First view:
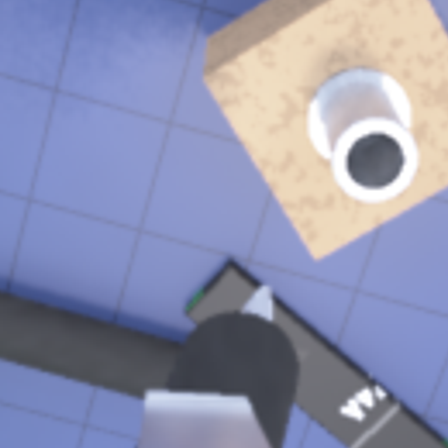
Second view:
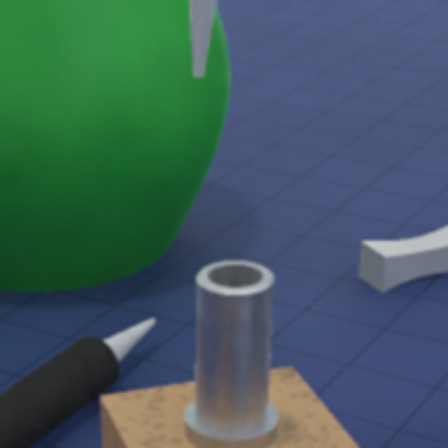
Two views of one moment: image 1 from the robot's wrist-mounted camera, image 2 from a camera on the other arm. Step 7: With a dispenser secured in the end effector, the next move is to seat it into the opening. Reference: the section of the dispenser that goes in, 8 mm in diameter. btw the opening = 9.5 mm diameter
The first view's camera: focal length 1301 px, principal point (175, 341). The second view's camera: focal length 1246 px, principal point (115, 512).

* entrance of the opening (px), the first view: (375, 161)
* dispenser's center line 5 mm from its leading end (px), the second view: (200, 44)
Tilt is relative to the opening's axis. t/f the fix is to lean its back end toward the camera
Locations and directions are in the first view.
false
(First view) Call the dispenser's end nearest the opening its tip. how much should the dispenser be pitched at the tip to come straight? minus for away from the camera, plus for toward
+3°
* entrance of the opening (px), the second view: (235, 275)
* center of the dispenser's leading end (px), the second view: (198, 76)
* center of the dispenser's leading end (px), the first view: (265, 291)
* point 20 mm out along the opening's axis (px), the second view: (238, 158)
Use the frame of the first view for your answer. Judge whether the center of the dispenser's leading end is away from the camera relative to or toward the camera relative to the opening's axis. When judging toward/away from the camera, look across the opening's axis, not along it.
away
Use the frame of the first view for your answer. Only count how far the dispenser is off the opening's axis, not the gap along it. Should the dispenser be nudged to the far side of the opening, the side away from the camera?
No
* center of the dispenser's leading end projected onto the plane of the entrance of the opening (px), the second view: (197, 231)
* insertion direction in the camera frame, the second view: [0.03, 0.82, 0.57]
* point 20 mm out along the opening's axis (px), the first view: (389, 199)
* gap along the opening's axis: 27.4 mm
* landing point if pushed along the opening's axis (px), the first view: (260, 228)
